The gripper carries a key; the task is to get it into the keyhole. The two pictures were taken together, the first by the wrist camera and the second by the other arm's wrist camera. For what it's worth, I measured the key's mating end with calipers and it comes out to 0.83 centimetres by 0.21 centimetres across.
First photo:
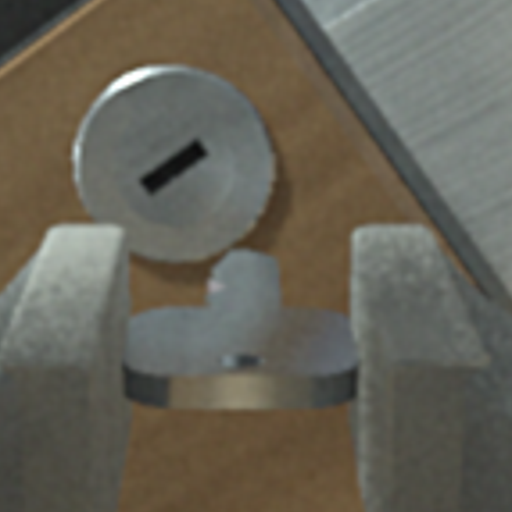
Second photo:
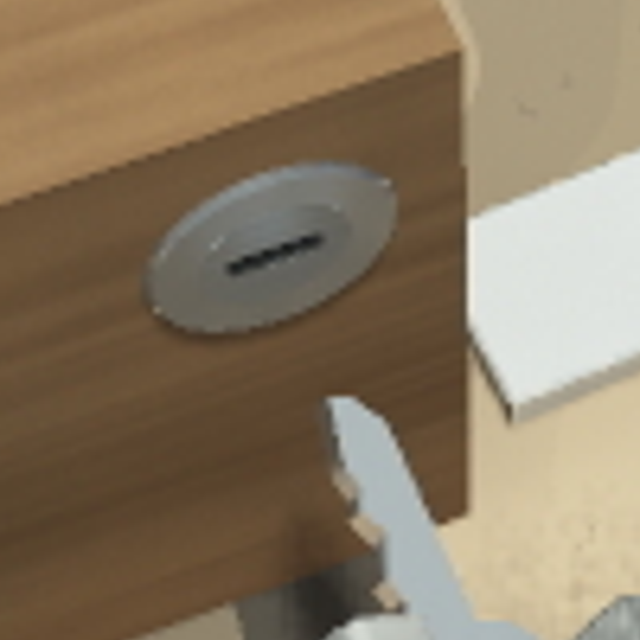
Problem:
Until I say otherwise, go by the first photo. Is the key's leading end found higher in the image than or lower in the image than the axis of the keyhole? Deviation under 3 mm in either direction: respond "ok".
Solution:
lower
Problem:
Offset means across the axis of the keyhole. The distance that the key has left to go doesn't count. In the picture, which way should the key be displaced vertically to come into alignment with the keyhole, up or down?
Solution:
Up
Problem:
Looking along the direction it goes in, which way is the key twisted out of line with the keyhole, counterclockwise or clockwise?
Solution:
It's twisted 36° clockwise out of line.
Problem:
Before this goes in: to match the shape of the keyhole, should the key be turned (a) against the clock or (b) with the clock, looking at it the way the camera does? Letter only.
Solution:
a
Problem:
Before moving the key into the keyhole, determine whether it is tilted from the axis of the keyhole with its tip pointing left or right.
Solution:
left
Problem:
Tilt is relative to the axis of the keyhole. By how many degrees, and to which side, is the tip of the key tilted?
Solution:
2° to the left
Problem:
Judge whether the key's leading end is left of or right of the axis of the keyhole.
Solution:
right
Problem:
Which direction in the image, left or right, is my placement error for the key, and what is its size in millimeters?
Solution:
Right, 8.0 mm
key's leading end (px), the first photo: (239,260)
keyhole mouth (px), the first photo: (173,167)
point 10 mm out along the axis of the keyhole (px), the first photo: (167,184)
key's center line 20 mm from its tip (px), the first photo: (240,311)
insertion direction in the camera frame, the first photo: [0.03, -0.29, 0.96]
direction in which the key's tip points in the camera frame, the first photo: [0.00, -0.30, 0.95]
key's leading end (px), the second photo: (332,402)
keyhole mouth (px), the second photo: (275,254)
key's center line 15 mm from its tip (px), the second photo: (396,546)
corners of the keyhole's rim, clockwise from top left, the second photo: (227,263), (321,230), (322,245), (229,278)
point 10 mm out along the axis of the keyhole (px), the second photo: (314,347)
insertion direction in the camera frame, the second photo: [-0.38, -0.73, 0.56]
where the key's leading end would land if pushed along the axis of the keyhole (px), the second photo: (295,317)
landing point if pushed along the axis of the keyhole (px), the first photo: (242,241)
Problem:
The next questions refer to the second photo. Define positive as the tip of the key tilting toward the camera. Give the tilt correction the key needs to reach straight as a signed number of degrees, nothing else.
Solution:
-2
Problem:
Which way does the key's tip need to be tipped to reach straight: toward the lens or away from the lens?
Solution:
Away from the lens, by 2°.
